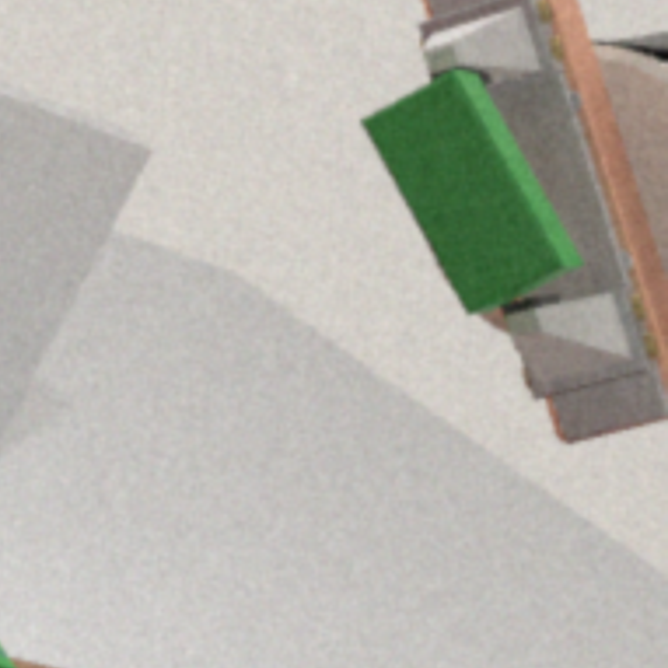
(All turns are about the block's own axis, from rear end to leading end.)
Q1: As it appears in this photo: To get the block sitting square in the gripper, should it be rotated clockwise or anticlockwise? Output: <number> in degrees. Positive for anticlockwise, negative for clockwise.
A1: -12
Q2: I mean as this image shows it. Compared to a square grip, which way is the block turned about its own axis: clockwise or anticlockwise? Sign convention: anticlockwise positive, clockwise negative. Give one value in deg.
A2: 12
